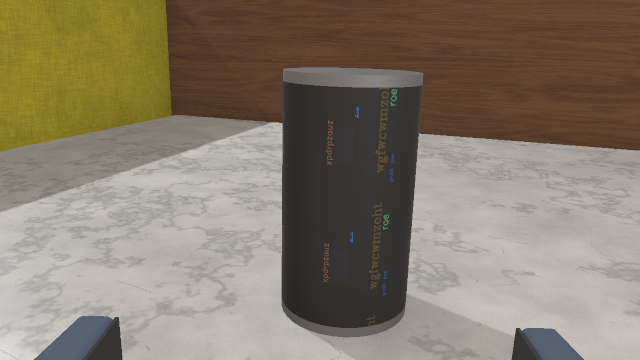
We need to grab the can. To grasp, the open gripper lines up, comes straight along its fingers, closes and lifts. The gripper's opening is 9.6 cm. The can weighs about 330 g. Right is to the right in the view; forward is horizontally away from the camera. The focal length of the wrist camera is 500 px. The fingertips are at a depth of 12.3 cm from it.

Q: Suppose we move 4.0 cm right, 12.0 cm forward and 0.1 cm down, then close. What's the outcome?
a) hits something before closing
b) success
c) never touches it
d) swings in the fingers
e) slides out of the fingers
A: a

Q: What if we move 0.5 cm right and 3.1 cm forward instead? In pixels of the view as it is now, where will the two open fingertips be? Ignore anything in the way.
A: [176, 286] and [489, 294]

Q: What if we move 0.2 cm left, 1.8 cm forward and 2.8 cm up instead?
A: [131, 211] and [492, 221]

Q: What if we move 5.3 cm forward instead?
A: [179, 257] and [455, 264]

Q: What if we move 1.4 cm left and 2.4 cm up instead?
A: [54, 254] and [465, 265]
